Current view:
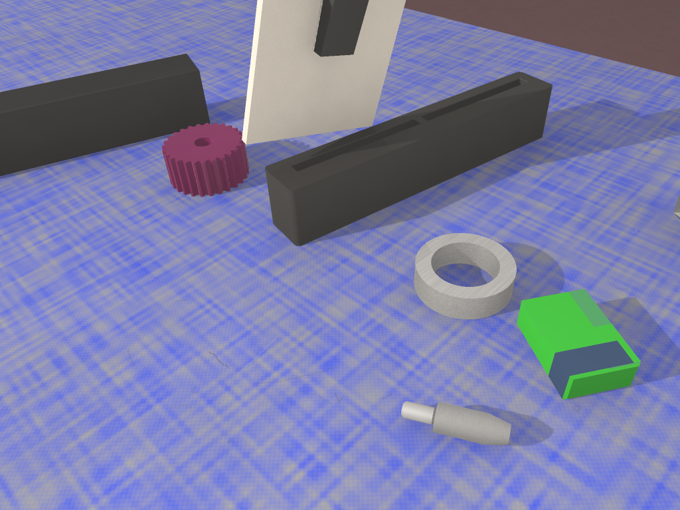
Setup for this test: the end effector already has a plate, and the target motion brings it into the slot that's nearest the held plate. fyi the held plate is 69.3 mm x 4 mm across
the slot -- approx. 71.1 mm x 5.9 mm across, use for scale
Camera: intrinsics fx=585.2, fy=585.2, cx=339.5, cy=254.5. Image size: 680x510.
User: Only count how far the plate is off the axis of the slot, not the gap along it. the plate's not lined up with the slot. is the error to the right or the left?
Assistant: to the left
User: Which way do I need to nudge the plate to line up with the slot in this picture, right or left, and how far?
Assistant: Right, 22.0 mm
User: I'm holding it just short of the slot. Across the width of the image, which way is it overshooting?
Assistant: To the left.
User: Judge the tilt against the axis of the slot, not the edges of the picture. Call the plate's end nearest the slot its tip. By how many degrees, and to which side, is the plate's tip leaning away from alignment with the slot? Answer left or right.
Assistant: 14.3 degrees, left
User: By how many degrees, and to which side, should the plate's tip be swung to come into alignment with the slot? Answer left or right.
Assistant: 14.3 degrees, right
